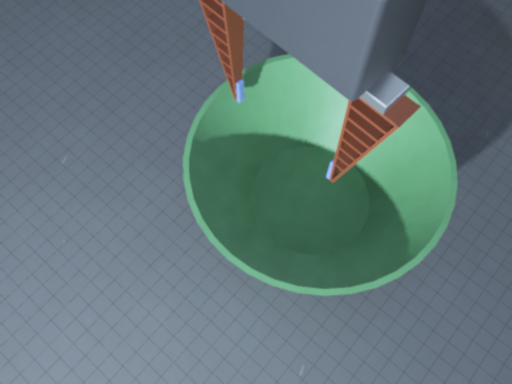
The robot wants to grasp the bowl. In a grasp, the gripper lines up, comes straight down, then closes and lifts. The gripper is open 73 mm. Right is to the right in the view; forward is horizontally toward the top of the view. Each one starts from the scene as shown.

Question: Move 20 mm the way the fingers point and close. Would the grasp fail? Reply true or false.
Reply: true

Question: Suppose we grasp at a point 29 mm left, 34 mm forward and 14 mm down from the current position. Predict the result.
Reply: It swings in the fingers, since they grip too far from its center of mass.

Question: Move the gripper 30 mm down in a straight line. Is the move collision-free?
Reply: No.

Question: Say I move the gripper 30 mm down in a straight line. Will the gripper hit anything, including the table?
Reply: Yes
